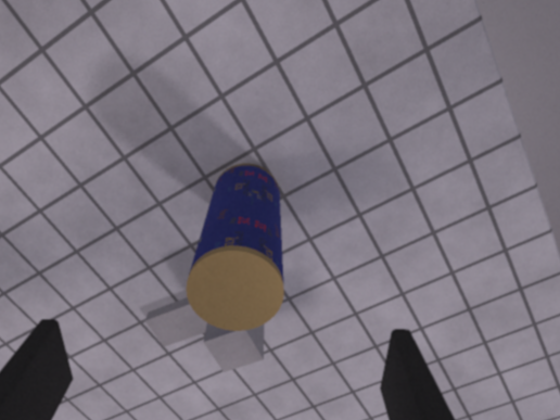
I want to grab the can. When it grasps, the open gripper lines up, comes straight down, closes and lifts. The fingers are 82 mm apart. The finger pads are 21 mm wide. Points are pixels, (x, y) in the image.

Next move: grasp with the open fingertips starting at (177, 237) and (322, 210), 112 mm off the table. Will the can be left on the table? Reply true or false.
true
